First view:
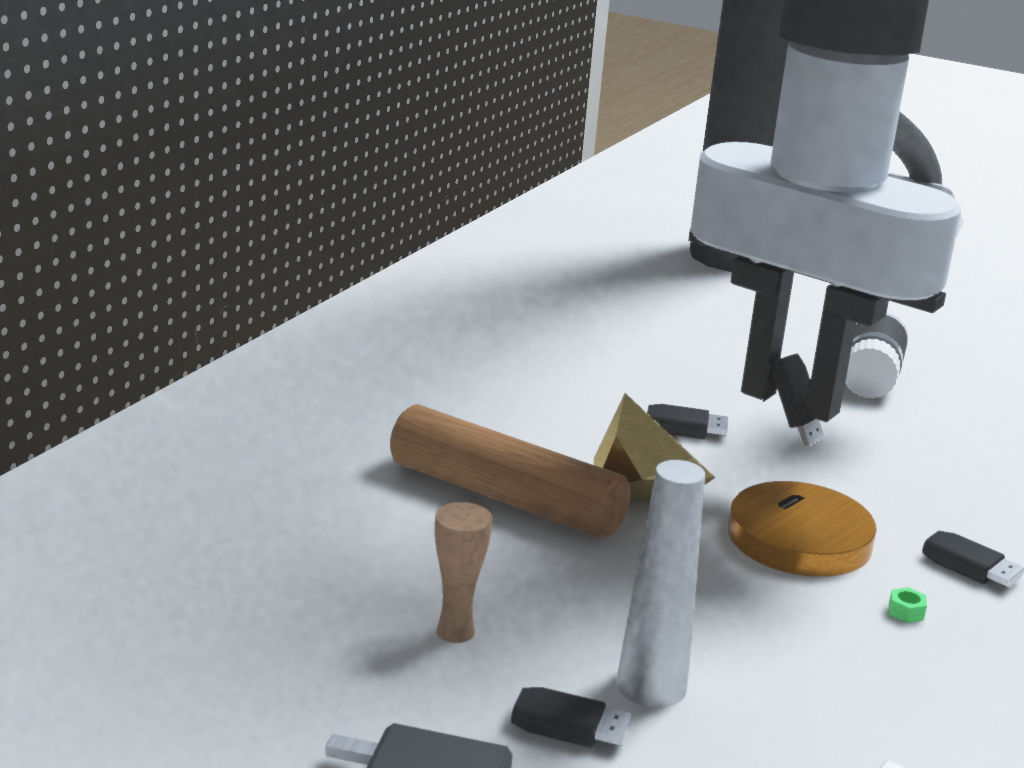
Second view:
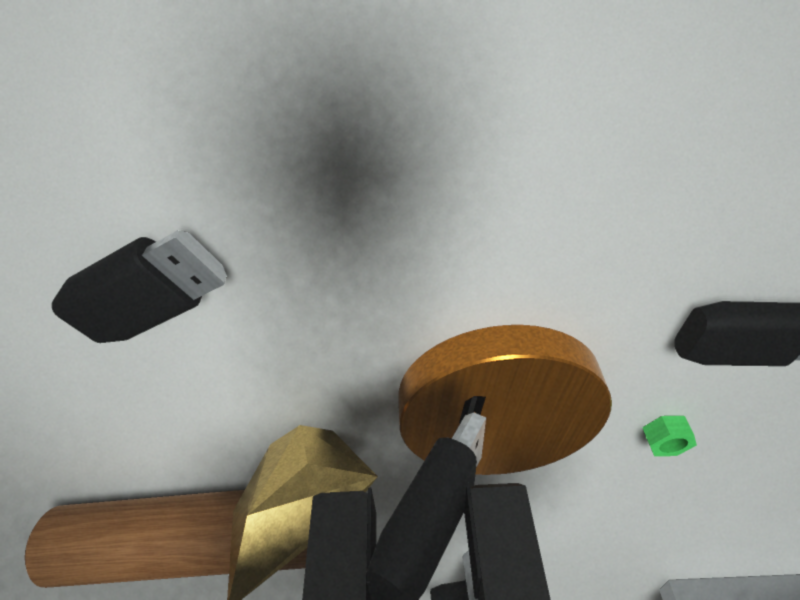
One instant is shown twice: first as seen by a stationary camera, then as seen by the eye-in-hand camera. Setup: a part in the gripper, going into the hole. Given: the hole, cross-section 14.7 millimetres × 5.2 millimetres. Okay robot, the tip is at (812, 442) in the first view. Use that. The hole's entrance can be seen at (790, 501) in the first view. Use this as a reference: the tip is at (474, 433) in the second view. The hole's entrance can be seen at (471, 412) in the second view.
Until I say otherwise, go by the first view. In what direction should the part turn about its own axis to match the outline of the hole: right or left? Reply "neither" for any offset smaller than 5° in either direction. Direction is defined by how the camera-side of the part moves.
Left
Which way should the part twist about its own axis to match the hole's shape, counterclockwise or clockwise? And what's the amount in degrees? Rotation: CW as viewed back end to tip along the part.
7.1° clockwise
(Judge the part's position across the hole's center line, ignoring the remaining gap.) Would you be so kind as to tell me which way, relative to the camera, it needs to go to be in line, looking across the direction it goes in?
Toward the camera
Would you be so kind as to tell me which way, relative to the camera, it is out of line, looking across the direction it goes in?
Away from the camera
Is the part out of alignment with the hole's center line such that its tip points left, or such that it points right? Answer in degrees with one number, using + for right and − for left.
+27.0
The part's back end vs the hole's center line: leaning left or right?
Left
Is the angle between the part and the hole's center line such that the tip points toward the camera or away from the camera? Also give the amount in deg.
17.0° toward
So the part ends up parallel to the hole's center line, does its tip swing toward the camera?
No
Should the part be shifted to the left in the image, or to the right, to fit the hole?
It should be shifted to the left.
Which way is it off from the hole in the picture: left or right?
Right
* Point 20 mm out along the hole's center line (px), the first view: (797, 457)
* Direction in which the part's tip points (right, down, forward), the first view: [0.31, 0.95, 0.05]
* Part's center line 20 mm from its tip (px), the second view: (431, 512)
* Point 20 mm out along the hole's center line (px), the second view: (482, 484)
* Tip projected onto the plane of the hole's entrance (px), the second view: (463, 366)
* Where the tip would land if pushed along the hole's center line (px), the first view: (805, 481)
